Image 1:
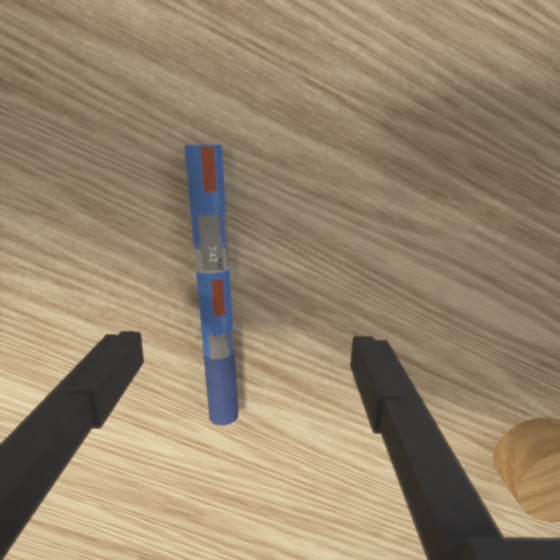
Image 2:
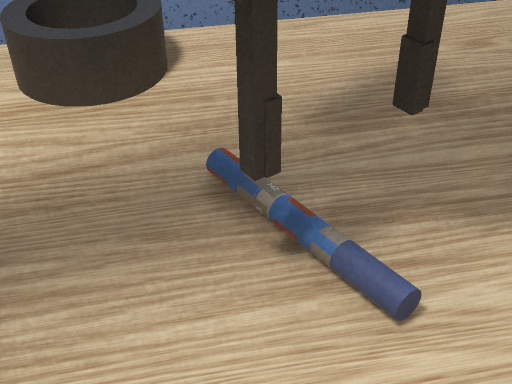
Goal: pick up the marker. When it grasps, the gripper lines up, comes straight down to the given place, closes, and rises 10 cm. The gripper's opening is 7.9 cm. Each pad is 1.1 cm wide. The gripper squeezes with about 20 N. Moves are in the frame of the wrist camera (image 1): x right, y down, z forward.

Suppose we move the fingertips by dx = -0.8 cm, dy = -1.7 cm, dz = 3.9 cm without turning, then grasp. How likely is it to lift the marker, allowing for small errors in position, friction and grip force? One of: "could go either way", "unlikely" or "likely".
could go either way

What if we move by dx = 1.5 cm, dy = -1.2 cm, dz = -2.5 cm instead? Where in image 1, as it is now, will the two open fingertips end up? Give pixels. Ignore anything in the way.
(161, 324) and (414, 329)

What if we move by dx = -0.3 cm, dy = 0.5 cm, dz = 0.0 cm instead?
(136, 359) and (344, 363)
